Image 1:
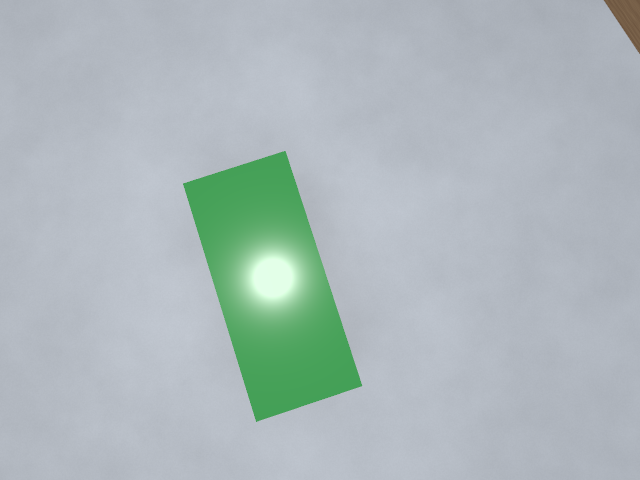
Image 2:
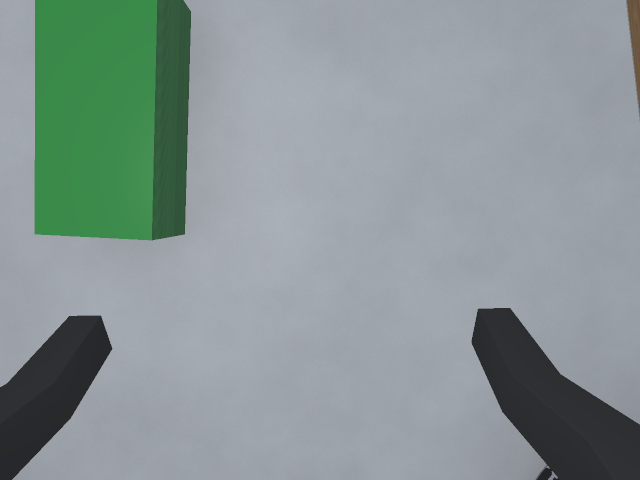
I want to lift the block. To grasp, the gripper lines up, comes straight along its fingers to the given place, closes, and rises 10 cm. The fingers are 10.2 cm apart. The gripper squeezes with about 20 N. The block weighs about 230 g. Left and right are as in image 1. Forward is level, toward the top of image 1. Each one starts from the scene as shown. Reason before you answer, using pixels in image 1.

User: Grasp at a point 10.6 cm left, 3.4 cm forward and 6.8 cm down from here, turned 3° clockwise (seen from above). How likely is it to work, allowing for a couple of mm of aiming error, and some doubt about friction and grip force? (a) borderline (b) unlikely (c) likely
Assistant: Open fingertips: (174, 336) and (381, 265)
Their height above the table: 4.2 cm
Way in: clear.
The fingers overlap it by 0.5 cm from their tips.
Width at the pads: 5.0 cm
Once gripped, the pads press on it head-on.
Weight: about 230 g
Center of mass: (276, 280)
The pads can hold that.
Answer: c

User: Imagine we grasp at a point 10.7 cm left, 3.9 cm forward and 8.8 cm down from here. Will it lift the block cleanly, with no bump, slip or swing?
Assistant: Open fingertips: (189, 323) and (371, 249)
Their height above the table: 2.3 cm
Way in: clear.
The fingers overlap it by 2.7 cm from their tips.
Width at the pads: 5.1 cm
Once gripped, the pads press on it head-on.
Weight: about 230 g
Center of mass: (276, 280)
The pads can hold that.
Answer: Yes
